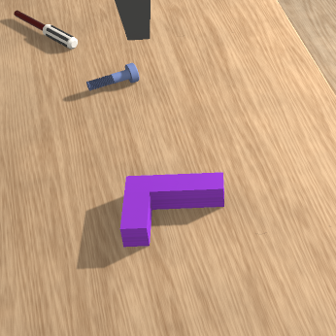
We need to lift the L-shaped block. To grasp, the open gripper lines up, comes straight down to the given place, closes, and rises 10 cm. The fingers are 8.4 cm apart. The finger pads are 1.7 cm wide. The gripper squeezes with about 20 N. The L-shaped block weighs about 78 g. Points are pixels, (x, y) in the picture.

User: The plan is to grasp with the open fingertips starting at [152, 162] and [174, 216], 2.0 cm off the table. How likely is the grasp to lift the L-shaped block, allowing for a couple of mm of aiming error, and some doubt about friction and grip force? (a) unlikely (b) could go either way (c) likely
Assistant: c
